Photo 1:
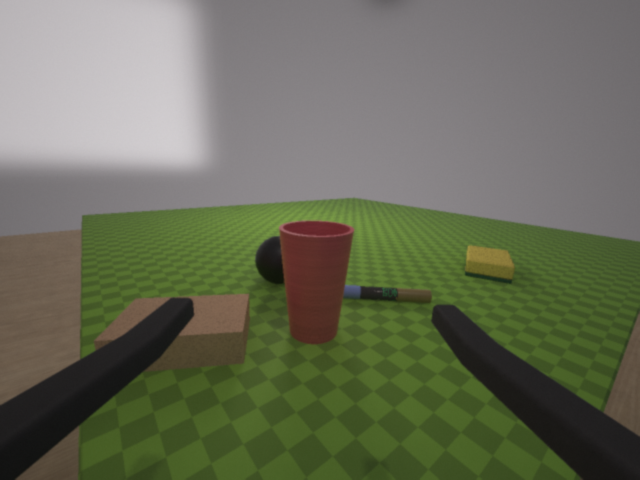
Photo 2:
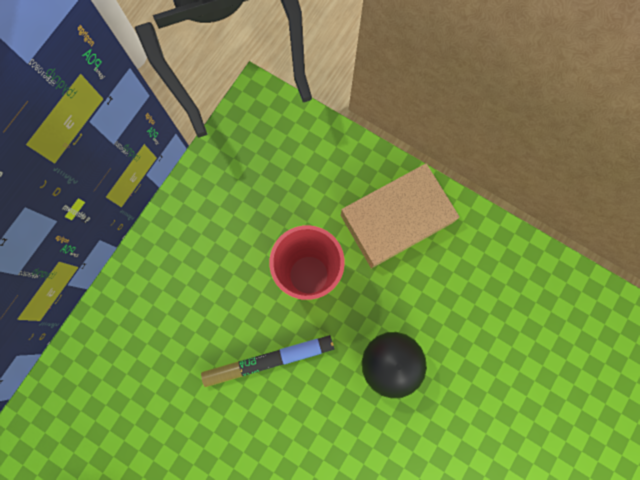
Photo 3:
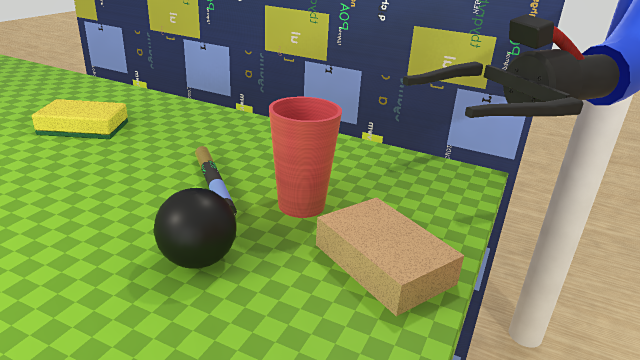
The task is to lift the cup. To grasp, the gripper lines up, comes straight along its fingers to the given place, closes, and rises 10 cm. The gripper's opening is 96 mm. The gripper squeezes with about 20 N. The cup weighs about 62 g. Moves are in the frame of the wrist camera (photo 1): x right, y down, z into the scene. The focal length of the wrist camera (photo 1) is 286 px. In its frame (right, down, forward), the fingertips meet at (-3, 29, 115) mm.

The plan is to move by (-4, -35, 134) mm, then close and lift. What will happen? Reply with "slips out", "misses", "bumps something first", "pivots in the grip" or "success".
success

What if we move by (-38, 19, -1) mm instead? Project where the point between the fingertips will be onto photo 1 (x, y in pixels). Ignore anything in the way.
(217, 359)

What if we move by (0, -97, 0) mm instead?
(313, 71)

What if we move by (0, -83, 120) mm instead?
(316, 173)

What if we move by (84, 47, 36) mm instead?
(473, 383)
